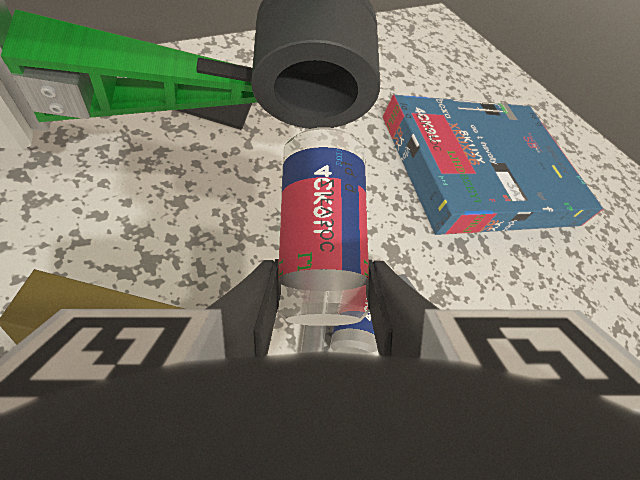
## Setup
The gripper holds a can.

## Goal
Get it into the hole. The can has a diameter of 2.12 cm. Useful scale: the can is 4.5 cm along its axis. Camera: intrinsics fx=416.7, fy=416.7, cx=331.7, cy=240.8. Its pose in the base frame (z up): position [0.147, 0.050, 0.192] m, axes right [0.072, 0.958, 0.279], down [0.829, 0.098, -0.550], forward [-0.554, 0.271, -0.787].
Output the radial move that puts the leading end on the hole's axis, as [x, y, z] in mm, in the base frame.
[-0.3, -2.0, -1.4]

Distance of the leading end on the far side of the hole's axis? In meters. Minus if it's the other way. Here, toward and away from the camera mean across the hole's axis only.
-0.0009

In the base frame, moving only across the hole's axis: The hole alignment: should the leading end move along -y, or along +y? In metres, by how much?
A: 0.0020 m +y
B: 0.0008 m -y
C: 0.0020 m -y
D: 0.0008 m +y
C

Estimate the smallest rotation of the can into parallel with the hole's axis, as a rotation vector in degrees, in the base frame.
[0, -1, 0]

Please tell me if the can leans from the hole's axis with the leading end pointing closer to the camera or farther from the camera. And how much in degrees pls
1° closer
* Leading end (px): (324, 146)
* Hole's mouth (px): (316, 91)
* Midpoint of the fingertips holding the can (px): (323, 276)
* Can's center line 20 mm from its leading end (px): (323, 216)
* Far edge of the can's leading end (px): (323, 163)
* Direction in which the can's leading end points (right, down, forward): [0.00, -0.94, 0.33]
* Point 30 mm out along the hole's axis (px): (314, 187)
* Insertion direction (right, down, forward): [0.00, -0.94, 0.35]

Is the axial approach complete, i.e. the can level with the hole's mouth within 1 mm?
No
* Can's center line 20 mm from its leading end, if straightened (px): (323, 216)
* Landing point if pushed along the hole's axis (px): (324, 90)
